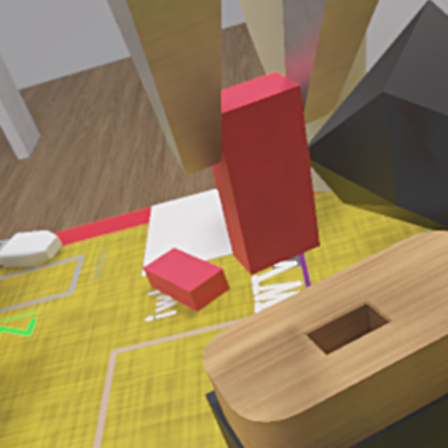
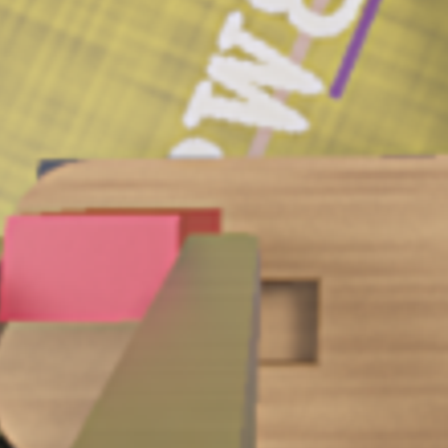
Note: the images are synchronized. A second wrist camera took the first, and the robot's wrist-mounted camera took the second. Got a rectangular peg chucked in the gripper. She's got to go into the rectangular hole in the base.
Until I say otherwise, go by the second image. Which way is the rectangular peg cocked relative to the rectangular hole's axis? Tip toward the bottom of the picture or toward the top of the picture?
up

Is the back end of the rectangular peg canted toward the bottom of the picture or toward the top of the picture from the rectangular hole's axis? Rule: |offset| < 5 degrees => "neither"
neither

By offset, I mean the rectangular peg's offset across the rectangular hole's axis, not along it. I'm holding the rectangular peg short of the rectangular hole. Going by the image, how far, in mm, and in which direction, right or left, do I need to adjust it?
7.5 mm, right

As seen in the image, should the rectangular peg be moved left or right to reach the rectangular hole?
Right

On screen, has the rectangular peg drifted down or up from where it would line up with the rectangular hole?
Up

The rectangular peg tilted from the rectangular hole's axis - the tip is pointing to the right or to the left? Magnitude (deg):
3 degrees left

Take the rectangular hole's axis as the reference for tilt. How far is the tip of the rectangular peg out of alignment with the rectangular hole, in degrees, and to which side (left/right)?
3 degrees, left

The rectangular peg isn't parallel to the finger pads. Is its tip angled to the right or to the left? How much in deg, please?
3 degrees left

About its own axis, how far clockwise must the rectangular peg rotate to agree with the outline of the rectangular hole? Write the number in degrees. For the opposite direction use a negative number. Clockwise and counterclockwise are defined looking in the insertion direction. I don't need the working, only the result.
0
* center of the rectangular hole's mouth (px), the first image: (346, 326)
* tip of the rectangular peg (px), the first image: (276, 250)
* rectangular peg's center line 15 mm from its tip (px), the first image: (262, 174)
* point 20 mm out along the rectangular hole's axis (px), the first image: (328, 237)
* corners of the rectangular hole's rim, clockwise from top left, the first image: (305, 332), (366, 301), (390, 320), (326, 354)
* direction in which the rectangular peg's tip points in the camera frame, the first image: [0.17, 0.71, 0.68]
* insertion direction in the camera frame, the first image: [0.24, 0.73, 0.64]
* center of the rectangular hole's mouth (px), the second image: (250, 323)
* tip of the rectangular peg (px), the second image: (148, 251)
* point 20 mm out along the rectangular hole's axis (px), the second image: (217, 327)
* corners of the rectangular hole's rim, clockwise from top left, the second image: (187, 282), (318, 281), (315, 364), (182, 365)
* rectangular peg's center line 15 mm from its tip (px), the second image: (120, 259)
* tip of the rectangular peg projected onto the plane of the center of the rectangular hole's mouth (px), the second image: (185, 254)
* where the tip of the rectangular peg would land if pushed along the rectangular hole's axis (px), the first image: (296, 326)

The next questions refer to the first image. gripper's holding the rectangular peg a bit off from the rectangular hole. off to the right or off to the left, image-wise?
to the left
